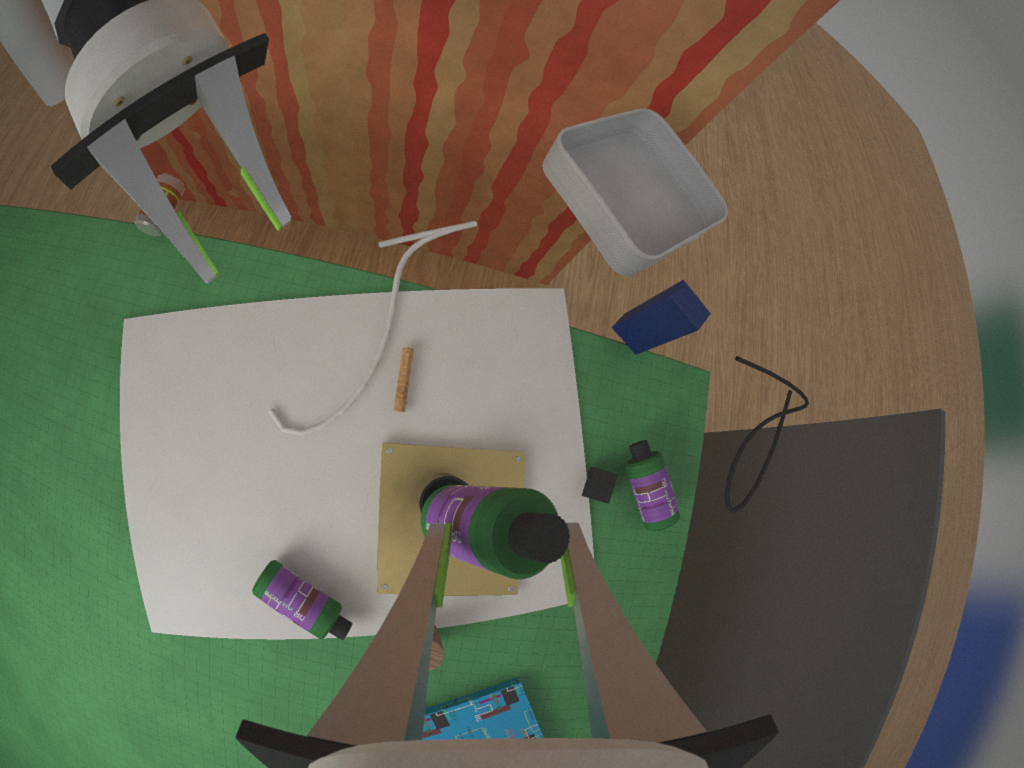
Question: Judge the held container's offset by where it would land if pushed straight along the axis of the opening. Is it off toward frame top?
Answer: Yes
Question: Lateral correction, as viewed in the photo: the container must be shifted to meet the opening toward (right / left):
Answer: Right
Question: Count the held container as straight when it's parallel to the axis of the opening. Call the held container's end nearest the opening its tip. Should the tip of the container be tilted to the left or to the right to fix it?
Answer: The tip should be tilted to the right.
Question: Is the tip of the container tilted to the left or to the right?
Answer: The tip is tilted to the left.
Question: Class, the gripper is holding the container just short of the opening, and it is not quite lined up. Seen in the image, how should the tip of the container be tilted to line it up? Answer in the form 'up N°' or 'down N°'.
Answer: up 3.5°
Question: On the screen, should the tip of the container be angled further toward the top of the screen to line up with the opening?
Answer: Yes
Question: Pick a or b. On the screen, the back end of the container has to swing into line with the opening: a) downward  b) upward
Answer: a
